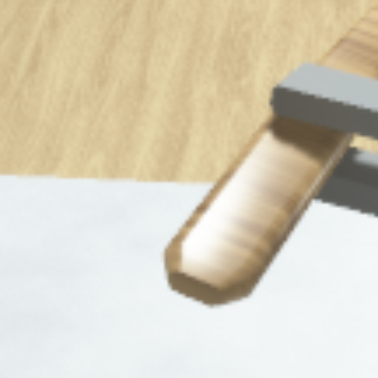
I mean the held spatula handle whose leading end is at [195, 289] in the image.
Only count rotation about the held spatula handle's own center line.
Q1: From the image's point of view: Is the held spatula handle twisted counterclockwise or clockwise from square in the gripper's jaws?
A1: clockwise
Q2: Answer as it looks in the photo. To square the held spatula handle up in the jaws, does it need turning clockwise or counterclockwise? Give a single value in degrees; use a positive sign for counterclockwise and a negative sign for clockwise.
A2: 8
